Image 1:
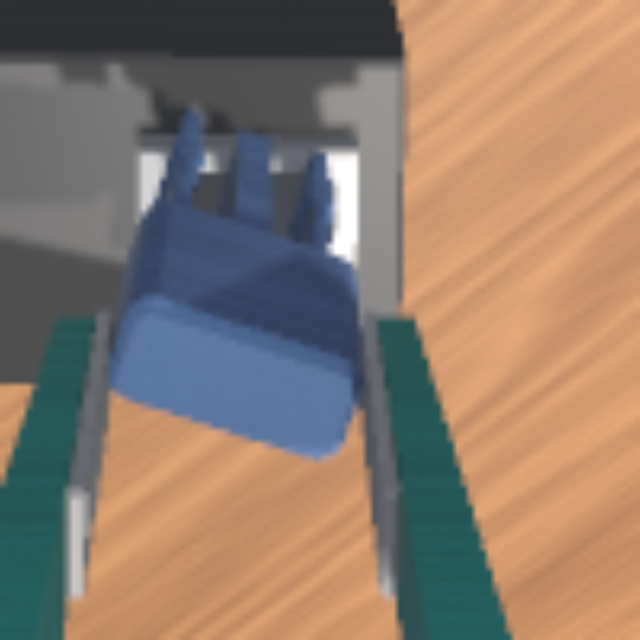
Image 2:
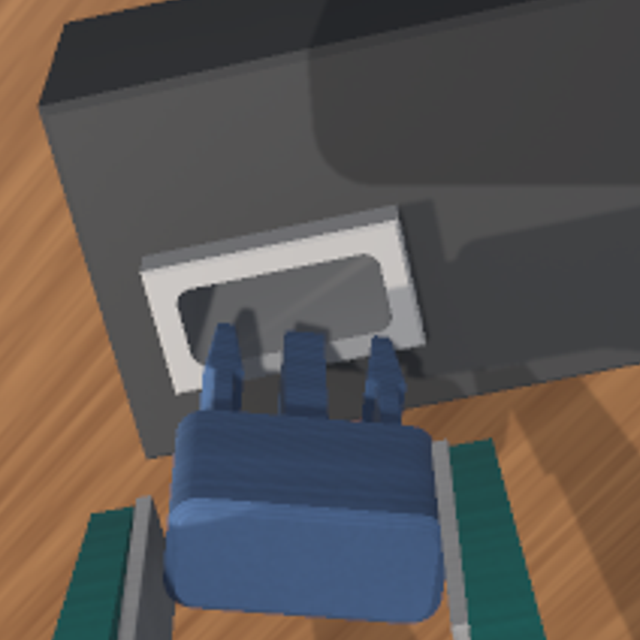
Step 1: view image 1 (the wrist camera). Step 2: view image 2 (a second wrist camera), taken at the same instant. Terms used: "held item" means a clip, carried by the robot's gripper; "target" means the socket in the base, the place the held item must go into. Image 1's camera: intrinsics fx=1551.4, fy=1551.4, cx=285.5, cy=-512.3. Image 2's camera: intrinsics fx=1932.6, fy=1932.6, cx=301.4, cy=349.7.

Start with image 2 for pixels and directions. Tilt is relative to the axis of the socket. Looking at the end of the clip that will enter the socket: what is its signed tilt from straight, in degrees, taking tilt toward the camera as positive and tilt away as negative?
-3°
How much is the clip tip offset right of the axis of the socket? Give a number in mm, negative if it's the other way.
1.6
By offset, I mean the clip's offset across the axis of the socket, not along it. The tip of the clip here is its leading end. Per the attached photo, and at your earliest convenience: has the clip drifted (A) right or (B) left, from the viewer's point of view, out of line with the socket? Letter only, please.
A
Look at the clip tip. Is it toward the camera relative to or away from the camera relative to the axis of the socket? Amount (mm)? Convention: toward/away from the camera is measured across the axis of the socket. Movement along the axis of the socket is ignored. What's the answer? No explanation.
6.0 mm away
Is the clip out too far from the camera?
Yes
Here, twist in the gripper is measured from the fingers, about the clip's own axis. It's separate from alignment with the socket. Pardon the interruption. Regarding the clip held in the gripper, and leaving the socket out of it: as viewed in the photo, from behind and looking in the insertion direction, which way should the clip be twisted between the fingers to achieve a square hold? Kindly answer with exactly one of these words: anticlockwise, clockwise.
anticlockwise
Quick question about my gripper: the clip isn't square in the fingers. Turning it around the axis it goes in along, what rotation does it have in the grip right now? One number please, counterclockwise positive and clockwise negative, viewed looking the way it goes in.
-18°
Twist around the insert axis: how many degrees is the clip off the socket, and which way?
18°, clockwise
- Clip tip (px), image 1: (246, 161)
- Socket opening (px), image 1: (248, 210)
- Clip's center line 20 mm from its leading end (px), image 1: (241, 263)
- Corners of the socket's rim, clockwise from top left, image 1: (161, 173), (335, 174), (334, 246), (160, 245)
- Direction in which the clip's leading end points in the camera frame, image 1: [0.00, -0.11, 0.99]
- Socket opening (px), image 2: (284, 310)
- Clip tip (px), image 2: (300, 364)
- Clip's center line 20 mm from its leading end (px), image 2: (303, 459)
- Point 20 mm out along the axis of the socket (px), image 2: (283, 411)
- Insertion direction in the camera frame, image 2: [0.00, -0.48, 0.88]
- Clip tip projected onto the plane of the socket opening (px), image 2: (300, 362)
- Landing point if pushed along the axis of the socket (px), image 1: (246, 159)
